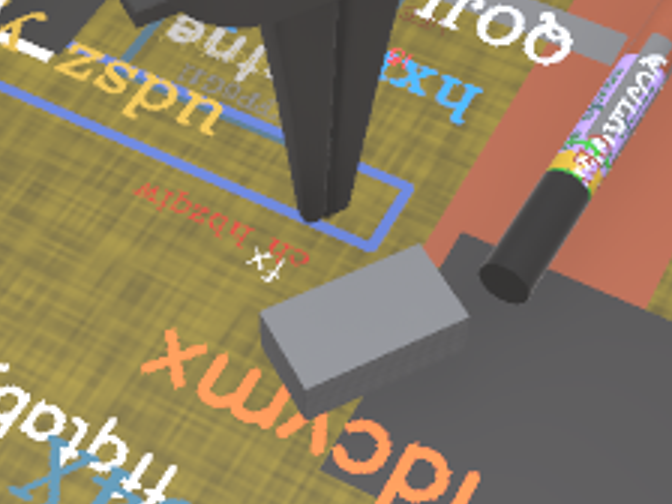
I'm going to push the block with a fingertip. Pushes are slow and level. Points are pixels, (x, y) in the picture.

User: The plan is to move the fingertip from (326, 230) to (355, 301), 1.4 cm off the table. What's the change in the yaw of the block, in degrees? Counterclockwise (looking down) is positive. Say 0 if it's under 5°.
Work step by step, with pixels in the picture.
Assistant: In the picture, it goes mostly down.
The center of mass is at (363, 331). Projected to the push's height, it's at (363, 322).
The push's line passes through the center of mass.
Pushing down, through the center of mass, slides it with almost no turn.
Answer: 0
